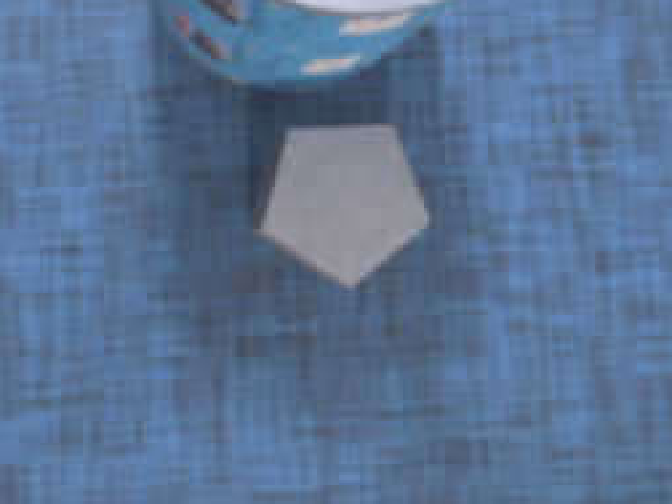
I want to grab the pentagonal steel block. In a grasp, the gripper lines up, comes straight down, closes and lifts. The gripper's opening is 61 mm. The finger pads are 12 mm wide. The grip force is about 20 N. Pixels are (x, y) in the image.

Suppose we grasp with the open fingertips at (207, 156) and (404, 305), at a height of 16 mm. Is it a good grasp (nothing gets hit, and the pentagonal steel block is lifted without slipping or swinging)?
Yes.
